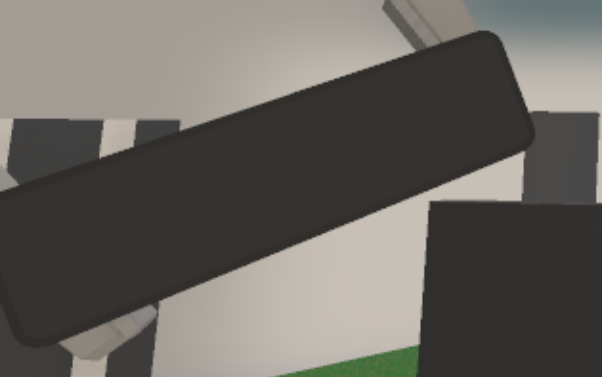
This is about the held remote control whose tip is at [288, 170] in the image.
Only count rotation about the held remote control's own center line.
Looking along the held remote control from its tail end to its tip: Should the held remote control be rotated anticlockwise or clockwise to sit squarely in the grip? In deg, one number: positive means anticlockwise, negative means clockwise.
-17

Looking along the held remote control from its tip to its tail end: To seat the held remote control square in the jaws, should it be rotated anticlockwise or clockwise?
anticlockwise

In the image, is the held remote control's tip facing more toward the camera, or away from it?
toward
